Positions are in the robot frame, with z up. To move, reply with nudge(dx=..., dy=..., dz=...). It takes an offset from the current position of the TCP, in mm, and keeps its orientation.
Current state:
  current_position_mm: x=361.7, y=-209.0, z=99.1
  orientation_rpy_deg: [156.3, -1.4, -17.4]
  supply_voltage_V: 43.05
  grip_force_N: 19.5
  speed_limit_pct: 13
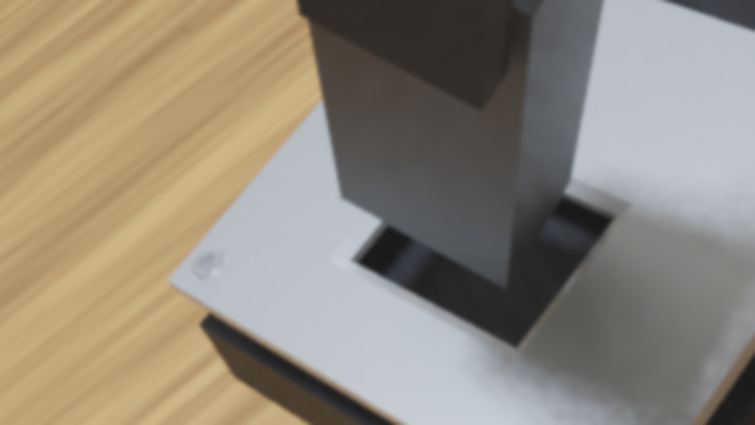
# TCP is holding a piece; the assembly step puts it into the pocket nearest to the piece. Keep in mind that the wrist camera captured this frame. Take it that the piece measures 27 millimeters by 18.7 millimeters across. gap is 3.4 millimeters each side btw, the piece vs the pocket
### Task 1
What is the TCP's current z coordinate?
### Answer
99.1

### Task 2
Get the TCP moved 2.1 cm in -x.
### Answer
nudge(dx=-21.0, dy=0.0, dz=0.0)
